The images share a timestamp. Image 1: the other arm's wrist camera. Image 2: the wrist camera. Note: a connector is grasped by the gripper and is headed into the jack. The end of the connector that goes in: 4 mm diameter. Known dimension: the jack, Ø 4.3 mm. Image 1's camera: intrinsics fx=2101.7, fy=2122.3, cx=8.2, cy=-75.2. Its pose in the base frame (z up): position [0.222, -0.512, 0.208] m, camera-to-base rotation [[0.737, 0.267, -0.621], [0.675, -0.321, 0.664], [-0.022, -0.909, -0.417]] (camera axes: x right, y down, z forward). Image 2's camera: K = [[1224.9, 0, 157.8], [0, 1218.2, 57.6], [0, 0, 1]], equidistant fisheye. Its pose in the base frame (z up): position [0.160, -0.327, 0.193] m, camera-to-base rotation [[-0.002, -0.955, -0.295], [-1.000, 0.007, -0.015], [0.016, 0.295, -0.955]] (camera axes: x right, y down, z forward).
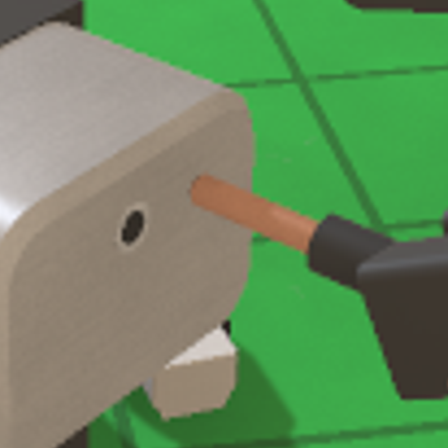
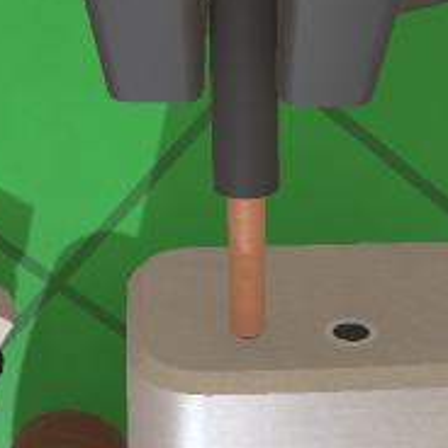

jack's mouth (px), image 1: [133, 227]
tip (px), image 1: [196, 187]
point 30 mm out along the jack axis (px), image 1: [348, 327]
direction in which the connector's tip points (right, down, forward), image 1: [-0.76, -0.28, 0.59]
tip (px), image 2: [247, 333]
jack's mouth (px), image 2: [350, 332]
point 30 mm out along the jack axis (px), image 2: [367, 83]
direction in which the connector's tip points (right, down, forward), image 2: [0.04, 0.96, 0.27]
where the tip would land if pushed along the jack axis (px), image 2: [247, 334]
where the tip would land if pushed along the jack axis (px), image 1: [195, 186]
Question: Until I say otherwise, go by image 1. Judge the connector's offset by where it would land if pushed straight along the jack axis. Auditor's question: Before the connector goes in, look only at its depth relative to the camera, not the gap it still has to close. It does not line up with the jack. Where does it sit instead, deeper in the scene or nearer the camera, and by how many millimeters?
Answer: Deeper in the scene, 9 mm
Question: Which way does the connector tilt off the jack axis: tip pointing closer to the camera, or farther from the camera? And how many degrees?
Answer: closer, 3°
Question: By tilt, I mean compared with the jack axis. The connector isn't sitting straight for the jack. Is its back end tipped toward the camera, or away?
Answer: Away
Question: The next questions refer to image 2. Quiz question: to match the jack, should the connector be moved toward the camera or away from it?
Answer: Away from it
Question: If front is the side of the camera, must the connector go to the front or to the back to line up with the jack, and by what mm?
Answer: To the back, 2 mm.
